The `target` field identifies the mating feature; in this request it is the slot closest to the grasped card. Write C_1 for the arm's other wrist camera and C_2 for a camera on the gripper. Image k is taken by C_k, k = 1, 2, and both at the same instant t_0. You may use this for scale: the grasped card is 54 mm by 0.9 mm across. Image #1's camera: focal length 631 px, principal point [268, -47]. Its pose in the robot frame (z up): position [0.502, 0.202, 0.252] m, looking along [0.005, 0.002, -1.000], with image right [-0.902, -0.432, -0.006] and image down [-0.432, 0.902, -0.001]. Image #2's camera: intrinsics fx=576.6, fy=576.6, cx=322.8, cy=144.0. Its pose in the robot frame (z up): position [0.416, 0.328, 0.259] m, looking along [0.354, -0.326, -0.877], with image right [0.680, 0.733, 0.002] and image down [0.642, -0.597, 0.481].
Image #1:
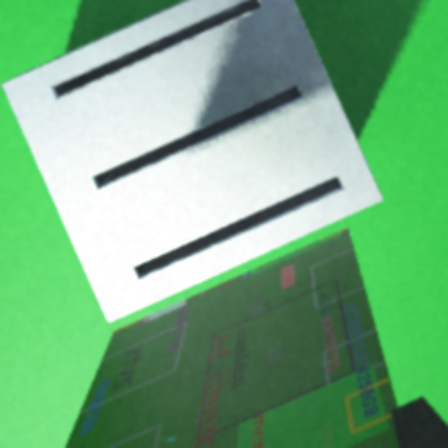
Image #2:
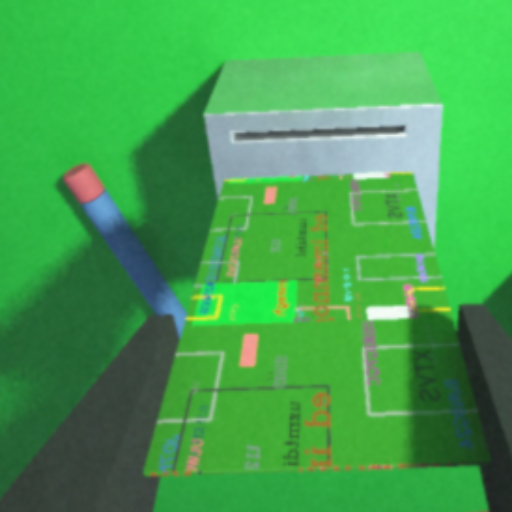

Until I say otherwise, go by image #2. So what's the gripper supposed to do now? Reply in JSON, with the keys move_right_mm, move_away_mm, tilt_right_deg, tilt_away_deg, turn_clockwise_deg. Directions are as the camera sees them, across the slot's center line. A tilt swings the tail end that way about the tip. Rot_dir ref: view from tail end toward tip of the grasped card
{"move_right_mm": -0.1, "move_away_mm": -0.1, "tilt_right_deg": 0, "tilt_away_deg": 0, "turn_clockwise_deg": 0}
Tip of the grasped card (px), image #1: [231, 280]
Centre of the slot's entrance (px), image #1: [238, 227]
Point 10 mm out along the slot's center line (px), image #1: [236, 246]
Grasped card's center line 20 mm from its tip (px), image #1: [224, 338]
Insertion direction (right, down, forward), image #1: [0.01, 0.00, 1.00]
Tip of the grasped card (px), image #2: [318, 176]
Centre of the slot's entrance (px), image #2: [318, 134]
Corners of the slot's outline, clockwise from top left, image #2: [231, 133], [405, 126], [405, 134], [233, 141]
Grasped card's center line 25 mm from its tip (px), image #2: [317, 229]
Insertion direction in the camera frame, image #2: [0.00, -0.48, 0.88]
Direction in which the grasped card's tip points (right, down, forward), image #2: [0.00, -0.48, 0.88]
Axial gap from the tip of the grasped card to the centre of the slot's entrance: 25.7 mm
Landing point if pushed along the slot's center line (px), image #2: [318, 134]
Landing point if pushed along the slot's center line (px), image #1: [238, 227]
